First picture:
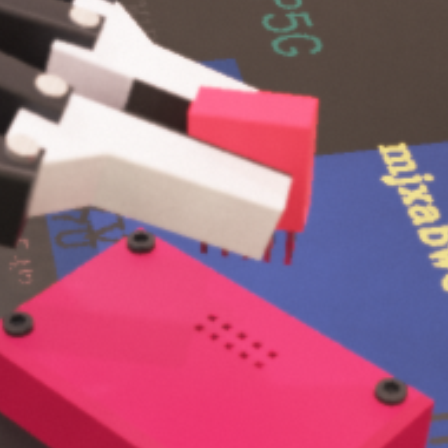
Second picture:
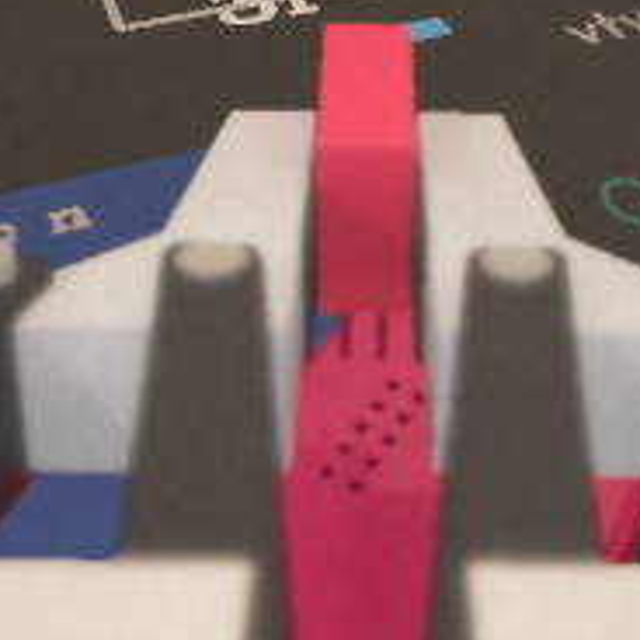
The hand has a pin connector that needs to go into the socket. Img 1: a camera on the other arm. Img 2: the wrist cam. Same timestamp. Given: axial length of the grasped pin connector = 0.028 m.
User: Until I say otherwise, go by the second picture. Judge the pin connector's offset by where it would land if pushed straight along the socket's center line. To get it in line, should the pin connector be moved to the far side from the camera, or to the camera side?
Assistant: To the camera side, 1.2 mm.

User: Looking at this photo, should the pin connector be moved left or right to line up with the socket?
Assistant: It should be moved right.

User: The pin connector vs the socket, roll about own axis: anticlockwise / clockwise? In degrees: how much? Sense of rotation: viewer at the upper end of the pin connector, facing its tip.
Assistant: anticlockwise, 31°

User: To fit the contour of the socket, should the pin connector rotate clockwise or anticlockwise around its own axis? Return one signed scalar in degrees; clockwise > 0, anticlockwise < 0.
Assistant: 31
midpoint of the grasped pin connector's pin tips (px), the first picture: [247, 250]
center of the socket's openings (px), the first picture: [235, 340]
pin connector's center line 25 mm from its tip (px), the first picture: [253, 121]
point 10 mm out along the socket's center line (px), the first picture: [237, 297]
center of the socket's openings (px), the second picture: [375, 432]
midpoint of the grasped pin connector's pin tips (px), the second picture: [364, 304]
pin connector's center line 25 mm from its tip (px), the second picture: [366, 106]
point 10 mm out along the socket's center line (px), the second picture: [376, 373]
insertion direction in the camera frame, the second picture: [-0.02, 0.79, 0.62]
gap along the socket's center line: 19.1 mm
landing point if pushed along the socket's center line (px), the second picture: [362, 423]
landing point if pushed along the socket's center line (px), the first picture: [244, 336]
